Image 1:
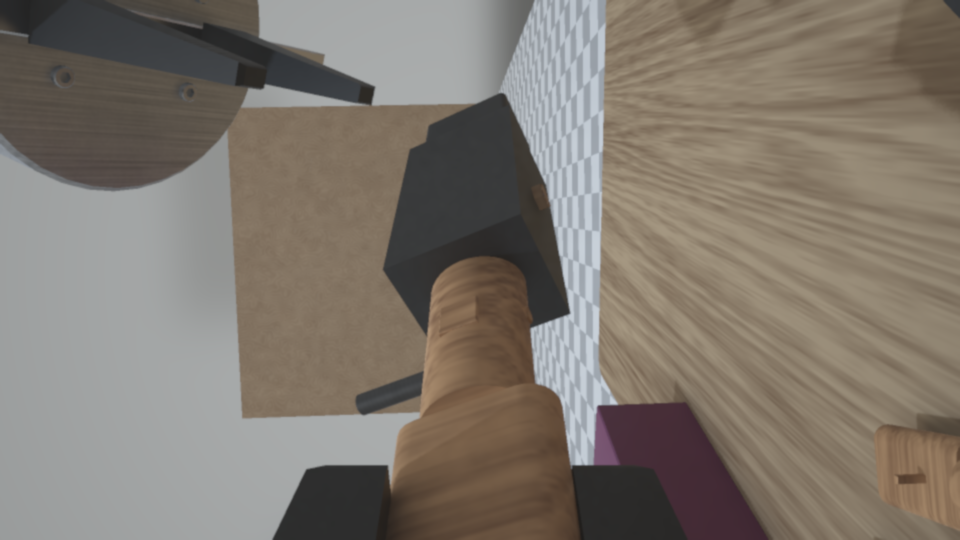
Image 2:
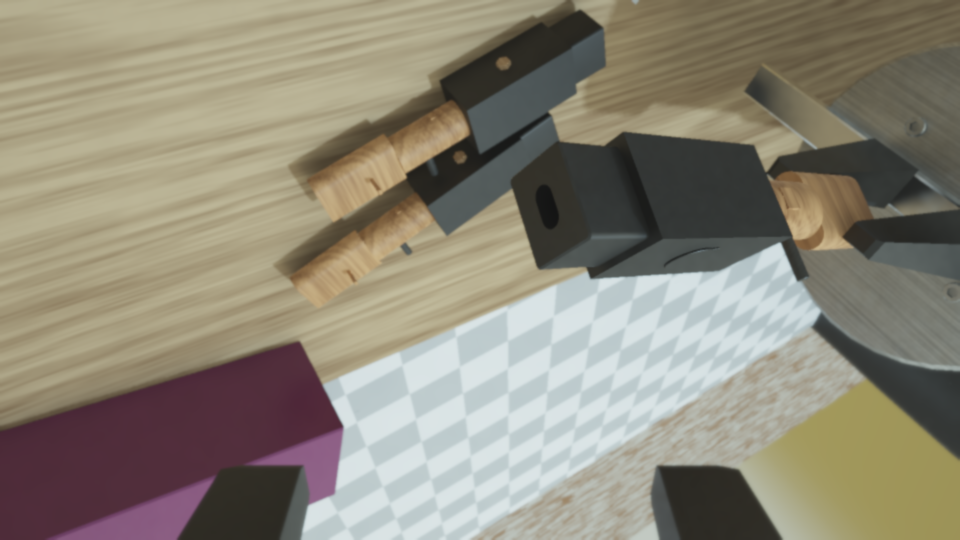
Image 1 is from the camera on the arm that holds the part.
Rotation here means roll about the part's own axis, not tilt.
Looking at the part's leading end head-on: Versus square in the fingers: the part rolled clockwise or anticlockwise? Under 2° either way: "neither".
clockwise
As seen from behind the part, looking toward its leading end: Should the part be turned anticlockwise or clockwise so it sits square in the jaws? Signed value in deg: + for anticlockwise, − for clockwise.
-25
